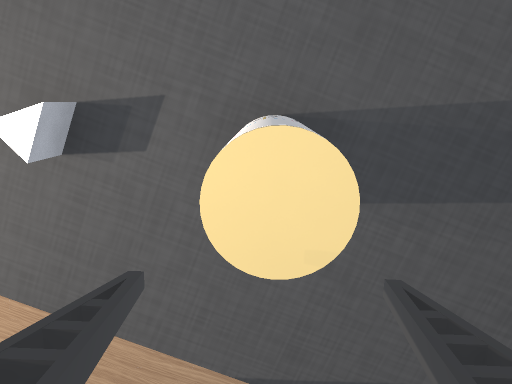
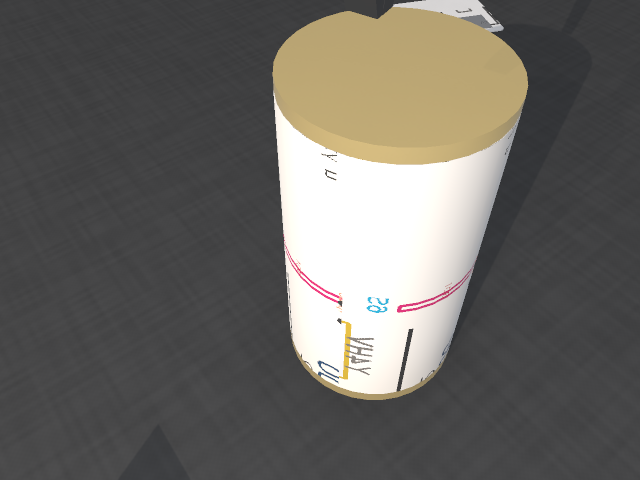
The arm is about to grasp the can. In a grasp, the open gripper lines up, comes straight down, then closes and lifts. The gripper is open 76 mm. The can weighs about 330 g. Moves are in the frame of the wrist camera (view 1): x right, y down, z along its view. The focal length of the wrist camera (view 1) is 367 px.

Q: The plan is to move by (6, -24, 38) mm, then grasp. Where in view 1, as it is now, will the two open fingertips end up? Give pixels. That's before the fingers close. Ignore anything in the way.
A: (186, 201) and (367, 206)

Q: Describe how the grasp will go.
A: It's held firmly, and lifts cleanly.

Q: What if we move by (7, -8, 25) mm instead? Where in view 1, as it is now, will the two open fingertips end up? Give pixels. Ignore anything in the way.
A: (182, 243) and (380, 249)

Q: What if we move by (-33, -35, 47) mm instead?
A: (102, 177) and (272, 181)

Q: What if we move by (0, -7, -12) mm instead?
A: (131, 266) and (398, 275)

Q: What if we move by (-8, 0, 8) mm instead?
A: (128, 275) and (352, 282)
